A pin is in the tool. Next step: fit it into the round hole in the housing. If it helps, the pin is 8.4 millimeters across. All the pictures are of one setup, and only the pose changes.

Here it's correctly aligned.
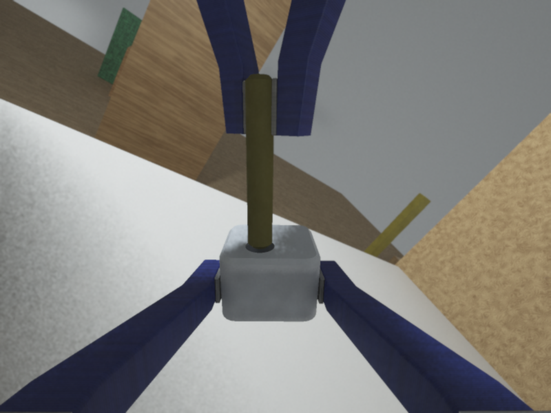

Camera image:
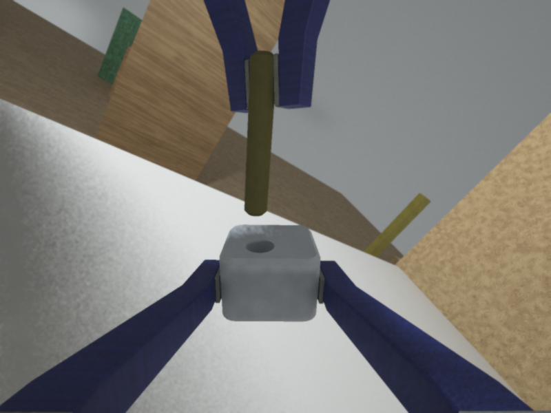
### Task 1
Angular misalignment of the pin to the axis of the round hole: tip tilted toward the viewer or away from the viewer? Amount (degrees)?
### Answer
toward, 1°
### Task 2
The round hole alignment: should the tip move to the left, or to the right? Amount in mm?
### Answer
right, 1.6 mm
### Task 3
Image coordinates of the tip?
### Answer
(255,214)
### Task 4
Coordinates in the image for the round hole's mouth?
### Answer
(260,245)

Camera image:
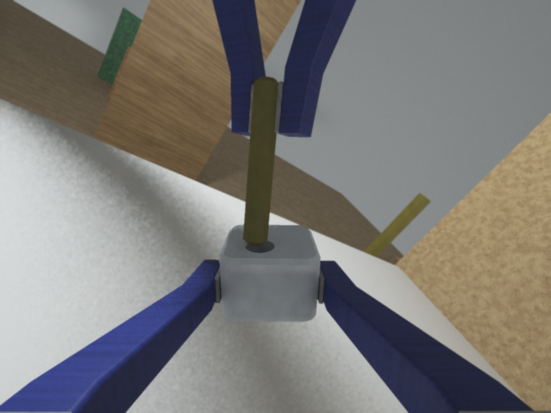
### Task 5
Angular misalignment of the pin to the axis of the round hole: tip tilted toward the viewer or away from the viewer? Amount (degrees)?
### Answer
toward, 9°
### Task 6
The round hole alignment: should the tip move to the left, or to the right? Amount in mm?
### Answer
right, 1.7 mm
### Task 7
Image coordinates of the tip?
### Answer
(254,243)
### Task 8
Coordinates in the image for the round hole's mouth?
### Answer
(260,245)
